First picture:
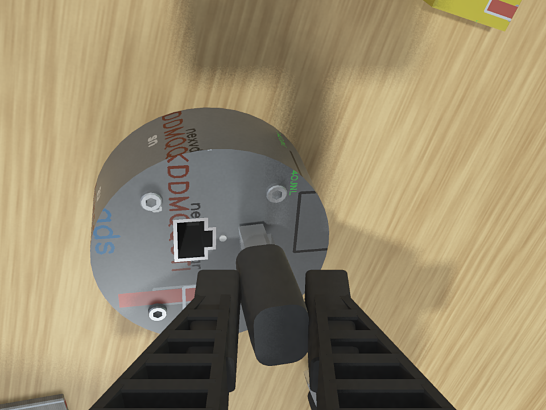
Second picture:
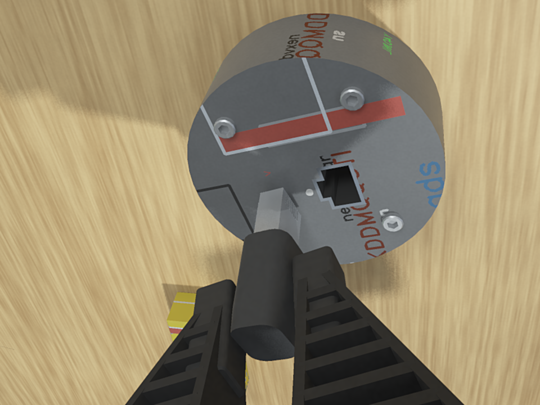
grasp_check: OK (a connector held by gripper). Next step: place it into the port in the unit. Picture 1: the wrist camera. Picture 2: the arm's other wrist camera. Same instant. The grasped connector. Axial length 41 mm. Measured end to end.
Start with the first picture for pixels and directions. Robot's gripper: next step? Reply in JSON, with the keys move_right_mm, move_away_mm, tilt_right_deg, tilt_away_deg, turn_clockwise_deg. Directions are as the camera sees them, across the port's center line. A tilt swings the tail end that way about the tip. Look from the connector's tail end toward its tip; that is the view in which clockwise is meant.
{"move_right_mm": -15.8, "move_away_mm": -3.1, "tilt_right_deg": -1, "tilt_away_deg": 9, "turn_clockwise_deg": 4}

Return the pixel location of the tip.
(251, 243)

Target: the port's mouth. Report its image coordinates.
(190, 240)

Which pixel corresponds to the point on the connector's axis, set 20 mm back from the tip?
(264, 283)

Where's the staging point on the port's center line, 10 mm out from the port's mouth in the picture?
(194, 263)

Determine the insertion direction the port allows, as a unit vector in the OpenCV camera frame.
[-0.20, -0.56, 0.81]

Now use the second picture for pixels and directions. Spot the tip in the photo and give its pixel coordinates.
(281, 203)

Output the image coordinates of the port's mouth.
(341, 186)

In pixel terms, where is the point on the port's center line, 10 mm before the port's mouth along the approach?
(337, 211)

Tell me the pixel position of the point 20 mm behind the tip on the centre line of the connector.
(273, 265)

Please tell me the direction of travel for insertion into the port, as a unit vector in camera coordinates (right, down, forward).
[0.17, -0.64, 0.75]

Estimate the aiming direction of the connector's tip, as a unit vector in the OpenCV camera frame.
[0.10, -0.75, 0.66]

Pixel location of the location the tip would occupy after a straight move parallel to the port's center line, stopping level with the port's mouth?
(283, 195)

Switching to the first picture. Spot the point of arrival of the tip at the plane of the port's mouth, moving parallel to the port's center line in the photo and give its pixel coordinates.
(249, 236)

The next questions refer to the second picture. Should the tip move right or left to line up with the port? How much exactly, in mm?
14.5 mm right

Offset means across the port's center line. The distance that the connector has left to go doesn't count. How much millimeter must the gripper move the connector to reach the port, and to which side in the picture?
14.5 mm to the right
